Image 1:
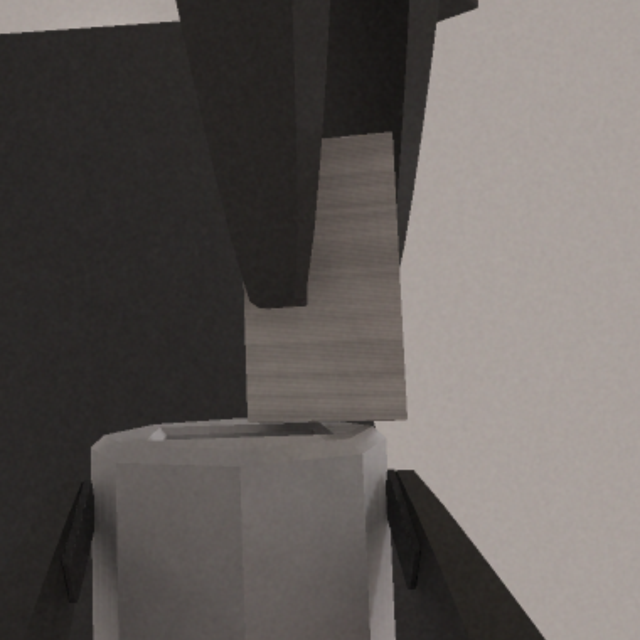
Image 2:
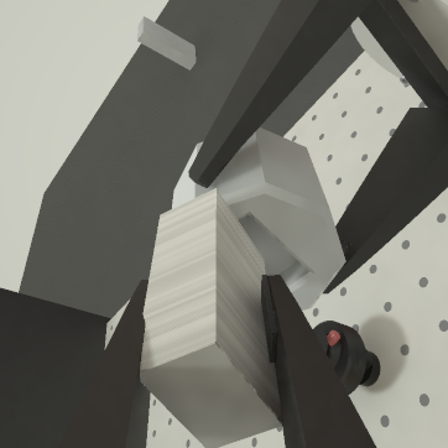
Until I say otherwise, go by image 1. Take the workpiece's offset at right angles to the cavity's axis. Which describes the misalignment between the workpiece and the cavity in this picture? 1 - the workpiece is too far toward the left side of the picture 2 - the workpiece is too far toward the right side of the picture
2
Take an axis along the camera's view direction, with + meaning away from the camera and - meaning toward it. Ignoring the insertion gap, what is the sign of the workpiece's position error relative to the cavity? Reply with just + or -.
+
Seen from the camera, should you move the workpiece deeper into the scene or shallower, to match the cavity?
Shallower
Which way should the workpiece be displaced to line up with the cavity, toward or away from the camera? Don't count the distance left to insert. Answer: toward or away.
toward
